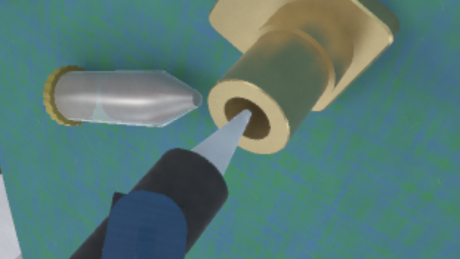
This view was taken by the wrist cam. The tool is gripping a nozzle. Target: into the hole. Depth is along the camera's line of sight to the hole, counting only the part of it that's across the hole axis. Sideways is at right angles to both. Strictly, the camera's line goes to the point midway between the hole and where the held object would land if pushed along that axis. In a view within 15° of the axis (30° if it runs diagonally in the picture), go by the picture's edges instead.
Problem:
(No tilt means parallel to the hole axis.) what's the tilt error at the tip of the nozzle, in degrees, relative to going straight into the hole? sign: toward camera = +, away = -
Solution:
-2°
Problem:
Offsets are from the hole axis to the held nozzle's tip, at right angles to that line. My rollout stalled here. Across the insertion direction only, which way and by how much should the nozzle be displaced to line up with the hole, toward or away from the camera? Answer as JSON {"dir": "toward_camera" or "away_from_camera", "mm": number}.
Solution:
{"dir": "away_from_camera", "mm": 8}
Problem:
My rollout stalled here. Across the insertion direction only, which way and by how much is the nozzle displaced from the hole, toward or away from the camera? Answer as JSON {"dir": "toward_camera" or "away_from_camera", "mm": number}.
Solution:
{"dir": "toward_camera", "mm": 8}
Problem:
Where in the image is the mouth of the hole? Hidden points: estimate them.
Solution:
(246, 118)
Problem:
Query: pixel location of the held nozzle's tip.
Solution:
(247, 112)
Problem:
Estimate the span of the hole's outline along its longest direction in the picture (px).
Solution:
53
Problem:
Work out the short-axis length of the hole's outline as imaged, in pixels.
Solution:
33
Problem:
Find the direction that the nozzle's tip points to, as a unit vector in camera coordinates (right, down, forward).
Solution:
[0.43, -0.44, 0.79]
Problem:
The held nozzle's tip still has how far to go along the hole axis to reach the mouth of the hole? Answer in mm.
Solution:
5 mm
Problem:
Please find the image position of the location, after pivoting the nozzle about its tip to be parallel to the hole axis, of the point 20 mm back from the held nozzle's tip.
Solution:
(206, 161)
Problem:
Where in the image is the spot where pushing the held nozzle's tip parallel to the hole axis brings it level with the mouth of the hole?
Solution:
(256, 101)
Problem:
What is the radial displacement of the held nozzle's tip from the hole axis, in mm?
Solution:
8
